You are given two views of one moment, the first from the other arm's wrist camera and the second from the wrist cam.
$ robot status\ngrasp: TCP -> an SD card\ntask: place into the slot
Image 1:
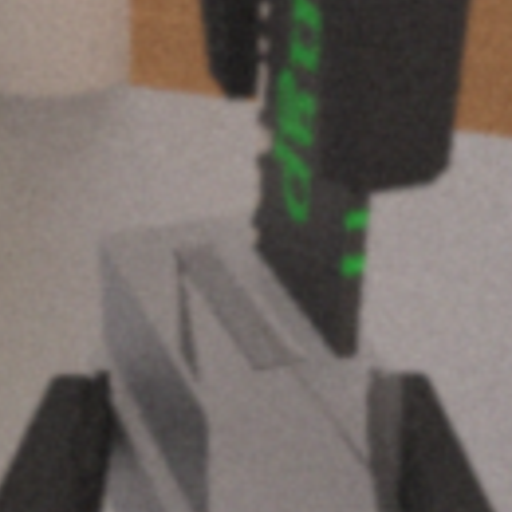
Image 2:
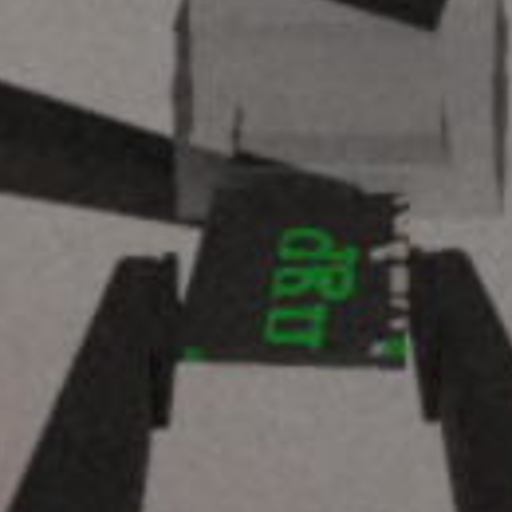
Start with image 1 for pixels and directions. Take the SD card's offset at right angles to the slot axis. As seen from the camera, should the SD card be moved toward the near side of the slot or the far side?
far
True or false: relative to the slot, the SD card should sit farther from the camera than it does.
True
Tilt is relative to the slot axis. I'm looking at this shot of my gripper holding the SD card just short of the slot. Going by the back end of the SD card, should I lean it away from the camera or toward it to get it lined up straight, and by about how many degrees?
Away from the camera, 2.0°
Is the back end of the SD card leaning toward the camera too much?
Yes
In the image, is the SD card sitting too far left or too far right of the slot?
Right
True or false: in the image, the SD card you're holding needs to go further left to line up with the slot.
True
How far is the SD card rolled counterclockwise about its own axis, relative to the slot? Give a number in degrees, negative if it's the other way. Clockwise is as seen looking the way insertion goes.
0.0
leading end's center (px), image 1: [299, 297]
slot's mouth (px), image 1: [234, 299]
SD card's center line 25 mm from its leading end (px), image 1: [315, 62]
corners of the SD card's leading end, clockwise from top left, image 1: [250, 246], [268, 244], [357, 357], [336, 360]
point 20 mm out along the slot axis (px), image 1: [232, 113]
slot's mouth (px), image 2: [339, 151]
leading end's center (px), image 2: [311, 197]
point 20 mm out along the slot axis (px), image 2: [338, 235]
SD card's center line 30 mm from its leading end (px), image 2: [289, 346]
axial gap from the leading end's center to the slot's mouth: 0.8 mm
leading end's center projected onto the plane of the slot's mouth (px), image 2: [312, 194]
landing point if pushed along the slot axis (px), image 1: [299, 304]
